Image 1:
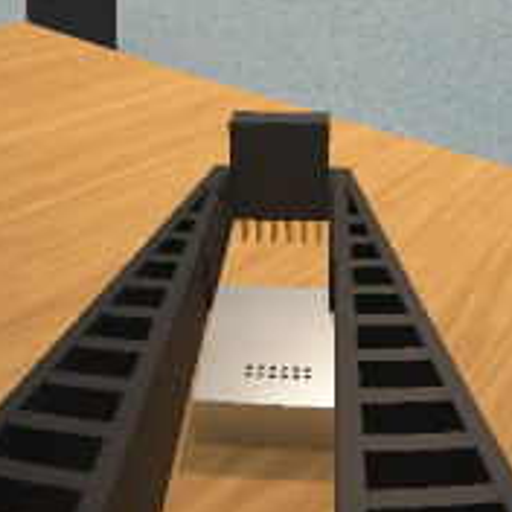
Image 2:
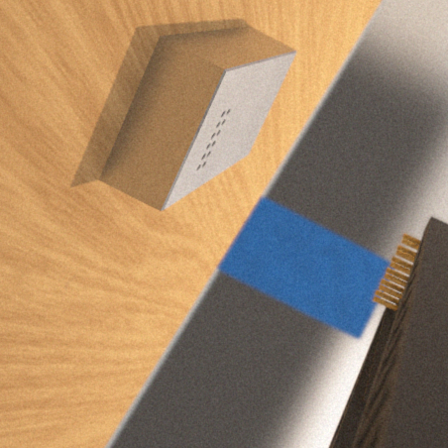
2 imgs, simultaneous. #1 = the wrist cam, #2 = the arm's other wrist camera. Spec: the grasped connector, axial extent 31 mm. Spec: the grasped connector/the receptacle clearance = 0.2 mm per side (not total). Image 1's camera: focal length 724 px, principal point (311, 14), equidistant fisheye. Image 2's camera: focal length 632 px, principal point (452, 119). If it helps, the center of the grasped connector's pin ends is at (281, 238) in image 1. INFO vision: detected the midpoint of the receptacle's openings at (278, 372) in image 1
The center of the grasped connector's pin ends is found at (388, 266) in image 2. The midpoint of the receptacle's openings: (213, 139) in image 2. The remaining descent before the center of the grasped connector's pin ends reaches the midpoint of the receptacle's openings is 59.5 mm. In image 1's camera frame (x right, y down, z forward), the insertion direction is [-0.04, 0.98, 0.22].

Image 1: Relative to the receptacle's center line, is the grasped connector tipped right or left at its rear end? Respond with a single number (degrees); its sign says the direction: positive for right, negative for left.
-2.0

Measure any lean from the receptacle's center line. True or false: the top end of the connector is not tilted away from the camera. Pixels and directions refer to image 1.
False

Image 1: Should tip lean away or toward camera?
away

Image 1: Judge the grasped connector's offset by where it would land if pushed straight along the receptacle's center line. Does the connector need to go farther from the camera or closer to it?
Farther from the camera, by 19.7 mm.

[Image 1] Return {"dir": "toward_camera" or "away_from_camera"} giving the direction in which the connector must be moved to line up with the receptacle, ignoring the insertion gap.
{"dir": "away_from_camera"}
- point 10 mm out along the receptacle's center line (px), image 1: (278, 347)
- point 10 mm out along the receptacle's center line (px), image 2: (245, 155)
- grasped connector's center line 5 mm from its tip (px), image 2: (405, 274)
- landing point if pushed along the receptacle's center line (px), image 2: (179, 159)
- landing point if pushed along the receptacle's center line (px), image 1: (278, 416)
